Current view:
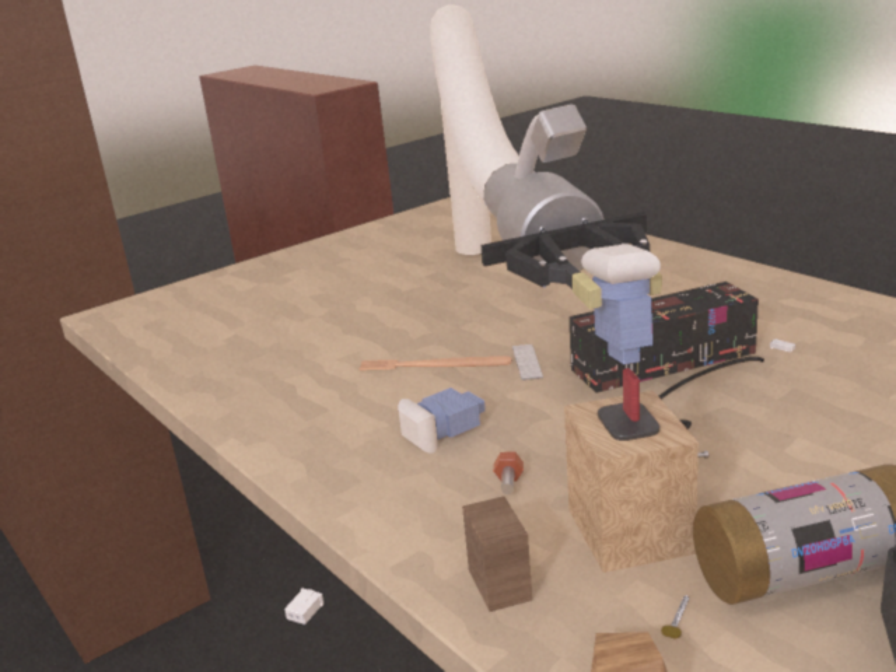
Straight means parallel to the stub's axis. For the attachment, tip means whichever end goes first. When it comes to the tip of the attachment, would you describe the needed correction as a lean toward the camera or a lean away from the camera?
Away

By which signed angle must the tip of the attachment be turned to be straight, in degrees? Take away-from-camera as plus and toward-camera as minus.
+8.9°

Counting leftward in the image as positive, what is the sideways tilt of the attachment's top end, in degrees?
1.6°

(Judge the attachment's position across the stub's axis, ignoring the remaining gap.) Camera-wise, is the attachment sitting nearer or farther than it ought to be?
nearer

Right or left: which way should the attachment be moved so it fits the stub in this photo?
right

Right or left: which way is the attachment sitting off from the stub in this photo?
left
